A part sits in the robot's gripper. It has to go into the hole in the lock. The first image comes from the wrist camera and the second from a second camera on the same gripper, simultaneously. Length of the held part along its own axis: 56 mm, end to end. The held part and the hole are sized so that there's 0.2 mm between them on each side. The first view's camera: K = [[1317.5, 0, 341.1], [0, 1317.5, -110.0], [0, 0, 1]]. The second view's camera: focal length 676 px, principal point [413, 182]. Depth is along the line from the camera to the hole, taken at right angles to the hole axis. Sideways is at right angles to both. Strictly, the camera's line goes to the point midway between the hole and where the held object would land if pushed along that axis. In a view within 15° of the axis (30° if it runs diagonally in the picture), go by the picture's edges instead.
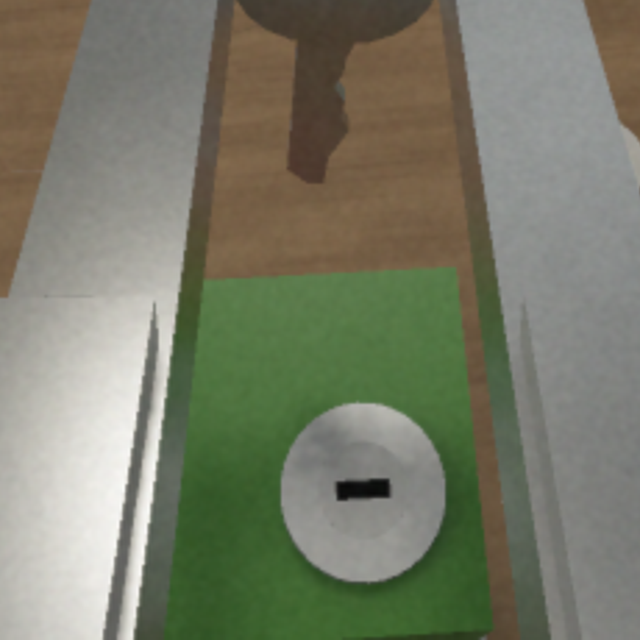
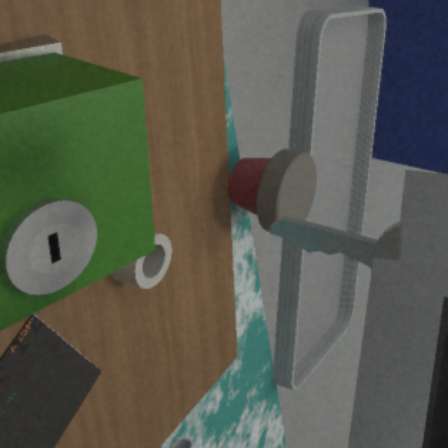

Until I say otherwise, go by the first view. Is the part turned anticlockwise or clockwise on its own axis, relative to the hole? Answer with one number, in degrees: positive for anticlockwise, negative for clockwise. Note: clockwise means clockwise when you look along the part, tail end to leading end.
-3
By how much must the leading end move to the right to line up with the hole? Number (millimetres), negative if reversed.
7.7
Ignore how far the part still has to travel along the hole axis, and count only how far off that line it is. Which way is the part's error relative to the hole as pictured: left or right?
Left
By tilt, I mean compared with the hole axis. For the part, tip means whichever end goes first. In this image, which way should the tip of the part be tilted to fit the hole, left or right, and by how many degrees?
Right, 4 degrees
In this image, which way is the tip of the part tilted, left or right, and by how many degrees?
Left, 4 degrees
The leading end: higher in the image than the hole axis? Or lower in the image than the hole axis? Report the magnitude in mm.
higher, 35.3 mm
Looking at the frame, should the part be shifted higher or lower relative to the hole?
Lower
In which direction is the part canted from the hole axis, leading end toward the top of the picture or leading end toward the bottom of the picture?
down
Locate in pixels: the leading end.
[314, 176]
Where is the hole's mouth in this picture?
[363, 489]
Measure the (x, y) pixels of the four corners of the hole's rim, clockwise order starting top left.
[335, 481], [389, 478], [391, 497], [336, 500]
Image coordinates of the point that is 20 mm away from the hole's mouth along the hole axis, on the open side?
[366, 466]
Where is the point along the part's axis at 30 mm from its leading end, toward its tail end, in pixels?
[329, 32]
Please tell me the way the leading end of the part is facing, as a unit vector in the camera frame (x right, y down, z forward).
[-0.08, 0.76, 0.64]
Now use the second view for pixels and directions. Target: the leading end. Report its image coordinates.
[271, 227]
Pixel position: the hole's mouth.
[54, 247]
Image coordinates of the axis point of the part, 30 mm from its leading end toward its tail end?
[374, 254]
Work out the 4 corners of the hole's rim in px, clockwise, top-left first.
[47, 235], [57, 231], [61, 259], [51, 264]
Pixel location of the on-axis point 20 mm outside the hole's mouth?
[106, 272]
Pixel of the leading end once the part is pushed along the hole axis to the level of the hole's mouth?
[157, 184]
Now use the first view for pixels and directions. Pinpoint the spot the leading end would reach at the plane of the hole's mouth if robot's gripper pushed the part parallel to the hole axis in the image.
[316, 268]
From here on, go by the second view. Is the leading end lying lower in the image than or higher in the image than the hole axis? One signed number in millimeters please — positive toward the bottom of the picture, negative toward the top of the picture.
-27.5
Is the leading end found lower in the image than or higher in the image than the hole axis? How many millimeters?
higher, 27.5 mm
